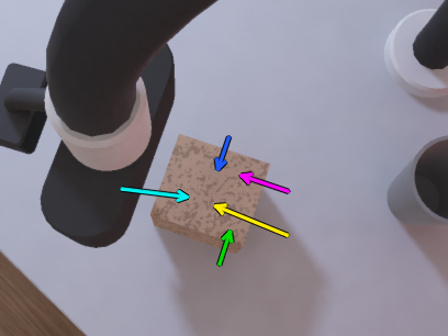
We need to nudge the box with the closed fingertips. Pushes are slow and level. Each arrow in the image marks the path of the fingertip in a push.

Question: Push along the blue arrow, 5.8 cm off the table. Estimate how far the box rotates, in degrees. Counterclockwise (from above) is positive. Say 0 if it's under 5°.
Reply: 0
